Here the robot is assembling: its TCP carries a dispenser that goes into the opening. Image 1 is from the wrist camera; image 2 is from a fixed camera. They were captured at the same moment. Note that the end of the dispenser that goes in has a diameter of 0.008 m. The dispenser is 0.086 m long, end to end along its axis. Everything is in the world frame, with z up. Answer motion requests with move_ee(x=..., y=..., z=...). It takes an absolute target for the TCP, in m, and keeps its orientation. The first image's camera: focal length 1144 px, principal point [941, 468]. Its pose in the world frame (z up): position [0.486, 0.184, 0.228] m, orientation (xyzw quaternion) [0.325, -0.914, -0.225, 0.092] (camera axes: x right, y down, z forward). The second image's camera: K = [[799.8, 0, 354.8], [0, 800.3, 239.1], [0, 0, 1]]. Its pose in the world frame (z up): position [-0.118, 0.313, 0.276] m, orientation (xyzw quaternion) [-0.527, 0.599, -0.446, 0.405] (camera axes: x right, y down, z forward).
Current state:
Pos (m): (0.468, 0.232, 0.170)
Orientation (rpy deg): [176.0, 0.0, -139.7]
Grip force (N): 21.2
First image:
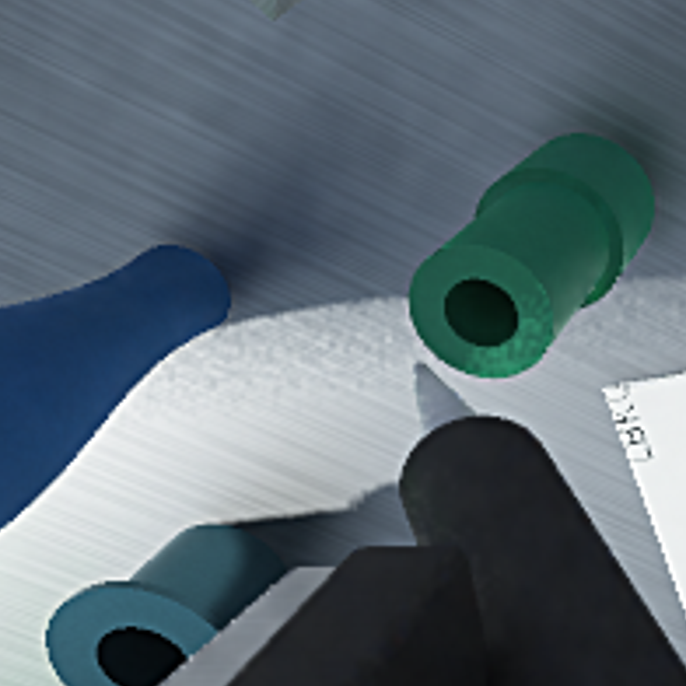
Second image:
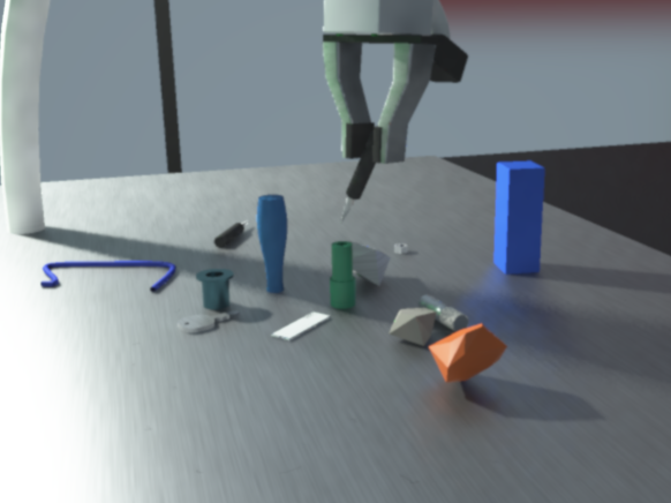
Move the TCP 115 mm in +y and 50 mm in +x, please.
move_ee(x=0.518, y=0.347, z=0.170)
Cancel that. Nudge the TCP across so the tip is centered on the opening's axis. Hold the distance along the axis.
move_ee(x=0.467, y=0.232, z=0.170)
